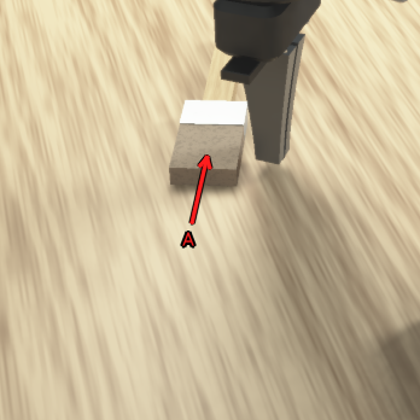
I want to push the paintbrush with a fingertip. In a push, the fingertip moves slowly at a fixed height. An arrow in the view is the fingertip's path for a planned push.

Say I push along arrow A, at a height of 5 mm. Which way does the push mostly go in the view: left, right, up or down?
up

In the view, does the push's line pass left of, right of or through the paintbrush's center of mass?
Through it

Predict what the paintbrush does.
It slides along with almost no turn.
